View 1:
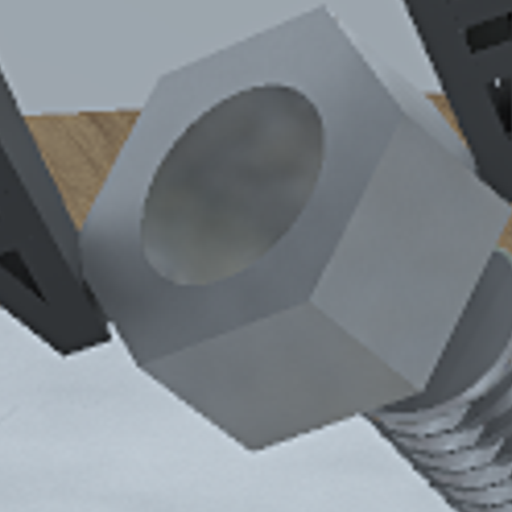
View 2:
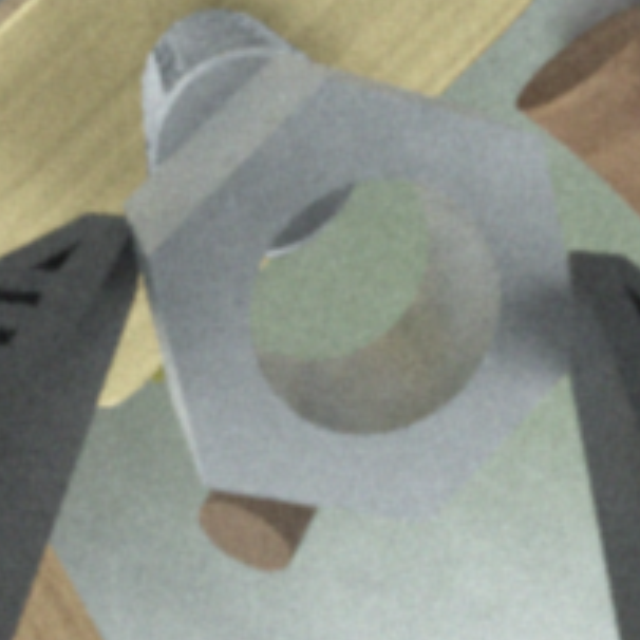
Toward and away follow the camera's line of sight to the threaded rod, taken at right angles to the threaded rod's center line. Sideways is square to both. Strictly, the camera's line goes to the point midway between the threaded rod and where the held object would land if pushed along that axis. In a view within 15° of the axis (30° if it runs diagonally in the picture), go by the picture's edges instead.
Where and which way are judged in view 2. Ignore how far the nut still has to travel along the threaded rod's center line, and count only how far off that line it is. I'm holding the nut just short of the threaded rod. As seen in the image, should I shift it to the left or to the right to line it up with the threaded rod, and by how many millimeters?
To the left, 5.6 mm

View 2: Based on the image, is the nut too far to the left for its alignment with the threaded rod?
No

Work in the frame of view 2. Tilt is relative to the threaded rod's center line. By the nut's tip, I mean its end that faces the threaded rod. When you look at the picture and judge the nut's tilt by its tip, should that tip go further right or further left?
The tip should go further right.

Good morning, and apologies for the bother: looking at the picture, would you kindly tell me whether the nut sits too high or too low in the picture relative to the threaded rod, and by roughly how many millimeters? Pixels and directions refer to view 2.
Too low, by 8.4 mm

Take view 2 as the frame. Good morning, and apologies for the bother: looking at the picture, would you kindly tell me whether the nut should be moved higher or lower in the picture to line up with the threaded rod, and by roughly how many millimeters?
Higher, by 8.4 mm

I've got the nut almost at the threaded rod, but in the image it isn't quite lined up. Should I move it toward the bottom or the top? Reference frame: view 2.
top
